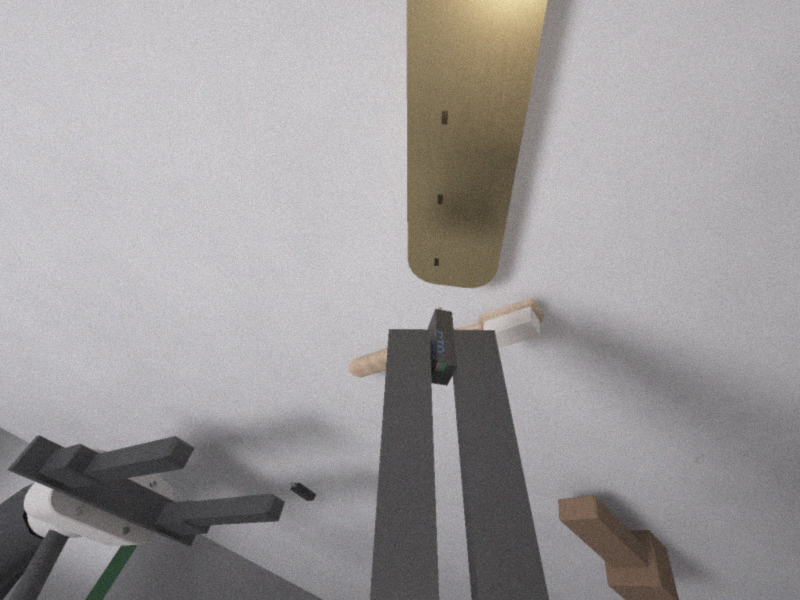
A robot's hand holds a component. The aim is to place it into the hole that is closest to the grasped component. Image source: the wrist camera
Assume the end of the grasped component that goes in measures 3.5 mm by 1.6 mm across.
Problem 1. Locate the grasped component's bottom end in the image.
[438, 309]
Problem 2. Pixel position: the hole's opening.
[436, 262]
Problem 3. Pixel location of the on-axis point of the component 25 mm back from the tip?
[442, 367]
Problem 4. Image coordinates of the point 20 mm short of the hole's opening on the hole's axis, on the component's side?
[428, 294]
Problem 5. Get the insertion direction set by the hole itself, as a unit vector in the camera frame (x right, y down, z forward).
[0.22, -0.65, 0.73]
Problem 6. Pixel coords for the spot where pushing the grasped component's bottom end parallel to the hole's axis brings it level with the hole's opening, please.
[448, 265]
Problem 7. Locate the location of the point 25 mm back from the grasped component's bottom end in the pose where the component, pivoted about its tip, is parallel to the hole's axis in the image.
[426, 365]
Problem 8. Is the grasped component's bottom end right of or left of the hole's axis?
Right
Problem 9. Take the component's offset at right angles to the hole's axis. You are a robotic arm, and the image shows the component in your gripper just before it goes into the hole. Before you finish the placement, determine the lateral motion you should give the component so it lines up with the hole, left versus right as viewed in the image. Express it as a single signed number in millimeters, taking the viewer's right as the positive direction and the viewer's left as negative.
-5 mm
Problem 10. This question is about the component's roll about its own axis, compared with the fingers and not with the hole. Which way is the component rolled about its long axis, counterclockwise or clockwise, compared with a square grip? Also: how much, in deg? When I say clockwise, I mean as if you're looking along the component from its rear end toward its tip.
Hard to tell from this view: somewhere between 34 degrees clockwise and 1 degree clockwise. A closer look or another angle would help.
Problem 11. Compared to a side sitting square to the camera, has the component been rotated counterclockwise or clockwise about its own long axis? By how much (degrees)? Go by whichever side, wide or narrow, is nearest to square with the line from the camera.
Can't tell exactly from this view: somewhere between 47 degrees clockwise and 14 degrees clockwise. A closer look or another angle would help.
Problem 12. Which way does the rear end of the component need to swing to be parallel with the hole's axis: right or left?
Left
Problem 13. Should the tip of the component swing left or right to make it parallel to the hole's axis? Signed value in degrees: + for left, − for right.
-11
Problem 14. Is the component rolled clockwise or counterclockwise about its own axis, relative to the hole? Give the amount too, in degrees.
Unclear from this view: probably between 28 degrees clockwise and 5 degrees counterclockwise. A closer look or another angle would help.
